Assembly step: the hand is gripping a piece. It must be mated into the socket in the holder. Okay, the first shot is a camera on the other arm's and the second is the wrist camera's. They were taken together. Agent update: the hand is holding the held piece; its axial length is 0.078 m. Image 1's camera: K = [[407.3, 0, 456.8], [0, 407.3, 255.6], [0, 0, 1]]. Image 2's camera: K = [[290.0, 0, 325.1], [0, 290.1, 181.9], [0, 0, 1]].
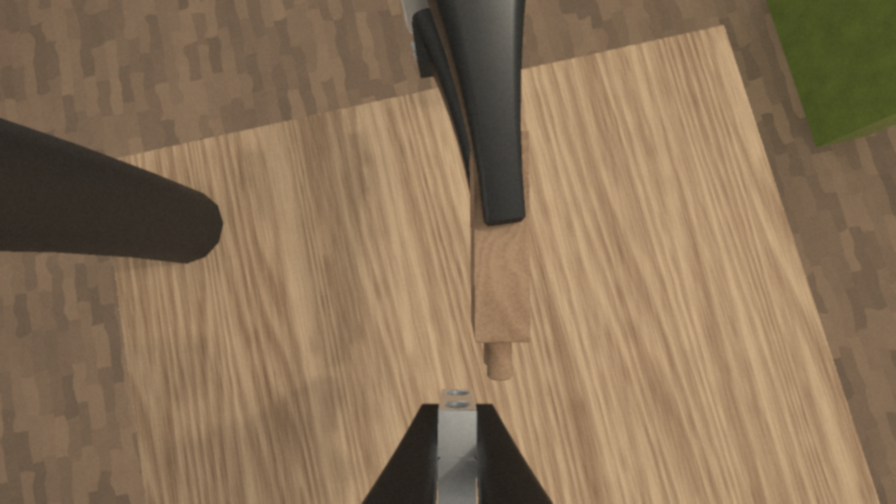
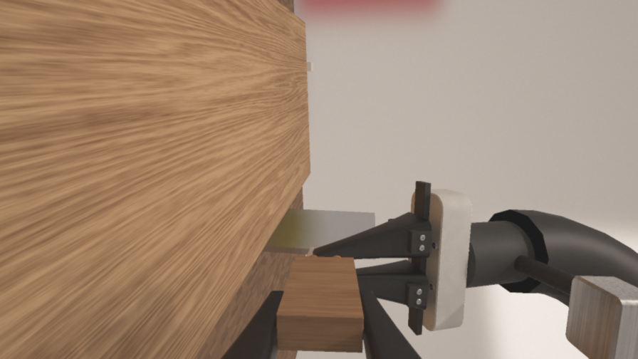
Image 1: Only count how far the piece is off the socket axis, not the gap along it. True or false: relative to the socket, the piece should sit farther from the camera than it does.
True

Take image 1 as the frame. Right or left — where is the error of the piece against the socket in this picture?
Right

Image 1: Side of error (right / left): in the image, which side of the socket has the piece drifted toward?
Right

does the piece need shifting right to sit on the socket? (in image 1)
no

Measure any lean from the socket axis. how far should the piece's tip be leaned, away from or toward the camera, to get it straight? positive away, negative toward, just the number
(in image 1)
-5°

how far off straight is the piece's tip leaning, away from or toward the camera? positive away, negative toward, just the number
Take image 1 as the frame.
+5°

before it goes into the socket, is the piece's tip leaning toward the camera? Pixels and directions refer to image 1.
no
